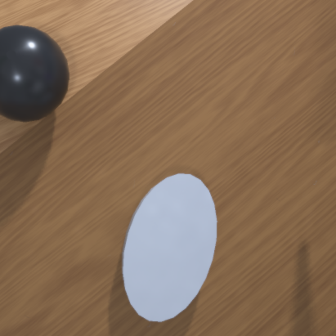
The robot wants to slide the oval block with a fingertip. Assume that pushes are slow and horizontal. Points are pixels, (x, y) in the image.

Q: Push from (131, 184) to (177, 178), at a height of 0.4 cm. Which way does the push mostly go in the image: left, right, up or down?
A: right

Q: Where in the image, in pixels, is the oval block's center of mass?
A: (167, 244)

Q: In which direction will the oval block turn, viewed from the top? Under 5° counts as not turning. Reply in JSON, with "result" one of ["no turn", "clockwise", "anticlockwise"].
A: {"result": "clockwise"}
